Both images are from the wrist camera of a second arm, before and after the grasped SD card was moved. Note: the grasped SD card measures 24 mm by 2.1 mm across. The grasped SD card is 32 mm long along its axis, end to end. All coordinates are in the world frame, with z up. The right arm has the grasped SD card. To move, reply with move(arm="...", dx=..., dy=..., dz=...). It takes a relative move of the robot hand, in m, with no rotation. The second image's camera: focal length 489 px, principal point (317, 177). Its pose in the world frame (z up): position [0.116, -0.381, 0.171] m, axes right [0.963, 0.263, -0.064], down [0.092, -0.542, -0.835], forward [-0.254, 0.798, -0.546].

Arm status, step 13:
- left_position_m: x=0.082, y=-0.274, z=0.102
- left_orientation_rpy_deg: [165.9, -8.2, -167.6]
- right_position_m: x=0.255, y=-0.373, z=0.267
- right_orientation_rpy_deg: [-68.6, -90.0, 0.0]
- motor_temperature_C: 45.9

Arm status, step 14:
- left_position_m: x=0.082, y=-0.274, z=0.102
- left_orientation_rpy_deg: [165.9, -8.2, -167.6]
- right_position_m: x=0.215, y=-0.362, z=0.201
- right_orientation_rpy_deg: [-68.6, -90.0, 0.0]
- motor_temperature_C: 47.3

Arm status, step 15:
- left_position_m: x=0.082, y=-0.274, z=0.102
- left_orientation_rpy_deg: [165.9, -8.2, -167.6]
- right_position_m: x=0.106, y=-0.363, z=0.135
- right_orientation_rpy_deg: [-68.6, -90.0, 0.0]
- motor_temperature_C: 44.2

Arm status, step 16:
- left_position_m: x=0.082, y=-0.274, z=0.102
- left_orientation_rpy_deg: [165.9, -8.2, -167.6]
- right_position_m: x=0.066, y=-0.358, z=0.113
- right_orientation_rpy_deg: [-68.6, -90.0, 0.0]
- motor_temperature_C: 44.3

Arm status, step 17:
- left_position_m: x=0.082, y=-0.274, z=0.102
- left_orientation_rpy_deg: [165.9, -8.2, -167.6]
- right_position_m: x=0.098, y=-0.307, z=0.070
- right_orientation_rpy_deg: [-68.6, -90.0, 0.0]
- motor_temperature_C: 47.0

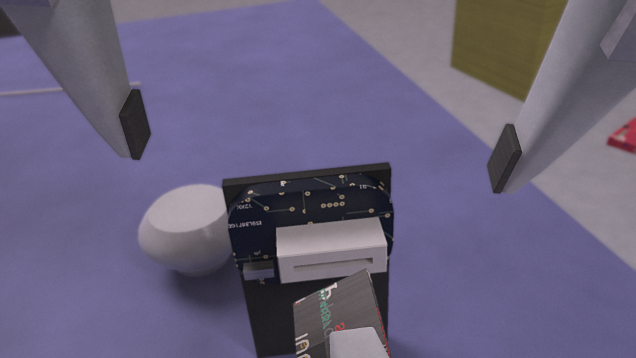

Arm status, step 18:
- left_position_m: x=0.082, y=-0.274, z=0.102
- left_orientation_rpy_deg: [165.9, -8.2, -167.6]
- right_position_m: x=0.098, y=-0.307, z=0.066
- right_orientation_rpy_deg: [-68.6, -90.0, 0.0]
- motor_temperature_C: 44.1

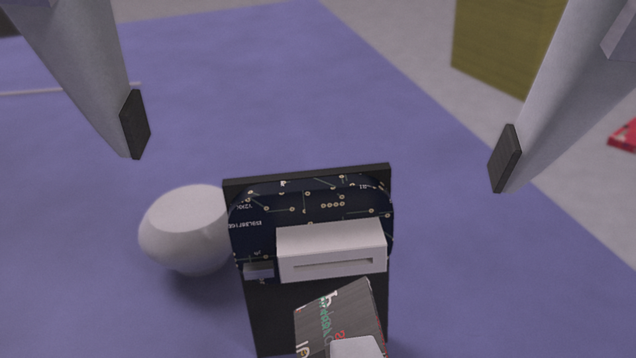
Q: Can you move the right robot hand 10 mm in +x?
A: move(arm="right", dx=0.010, dy=0.000, dz=0.000)
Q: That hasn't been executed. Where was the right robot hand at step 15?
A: x=0.106, y=-0.363, z=0.135
